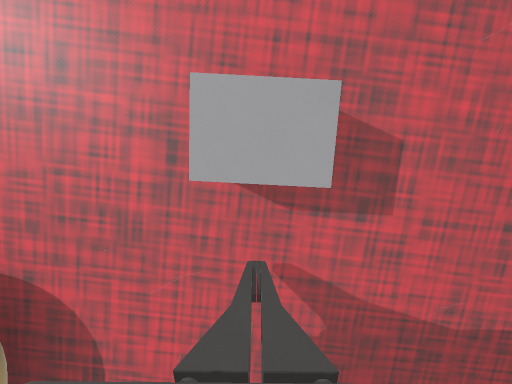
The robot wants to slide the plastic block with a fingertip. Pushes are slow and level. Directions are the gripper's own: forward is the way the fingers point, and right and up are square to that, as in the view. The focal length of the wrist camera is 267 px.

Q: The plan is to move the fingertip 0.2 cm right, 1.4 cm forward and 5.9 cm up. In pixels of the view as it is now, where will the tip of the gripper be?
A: [261, 148]

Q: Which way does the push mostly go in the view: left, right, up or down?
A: up

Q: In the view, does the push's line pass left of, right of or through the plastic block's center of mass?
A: Through it

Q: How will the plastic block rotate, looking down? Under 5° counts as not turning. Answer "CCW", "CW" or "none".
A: none

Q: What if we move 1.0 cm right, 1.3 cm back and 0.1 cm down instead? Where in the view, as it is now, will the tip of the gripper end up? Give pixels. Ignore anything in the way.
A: [277, 283]

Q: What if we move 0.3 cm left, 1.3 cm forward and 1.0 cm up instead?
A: [250, 234]

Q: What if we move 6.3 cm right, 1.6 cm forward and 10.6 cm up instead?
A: [406, 37]
